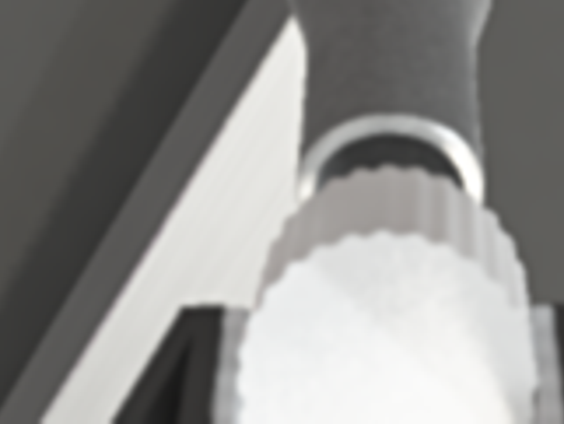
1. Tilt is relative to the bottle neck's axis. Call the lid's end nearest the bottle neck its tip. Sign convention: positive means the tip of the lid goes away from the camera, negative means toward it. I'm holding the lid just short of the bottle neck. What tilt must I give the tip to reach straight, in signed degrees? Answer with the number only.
-22

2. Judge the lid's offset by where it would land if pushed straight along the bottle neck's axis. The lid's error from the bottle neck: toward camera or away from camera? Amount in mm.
Toward camera, 3.0 mm.

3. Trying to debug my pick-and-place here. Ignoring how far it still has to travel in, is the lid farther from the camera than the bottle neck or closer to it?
Closer
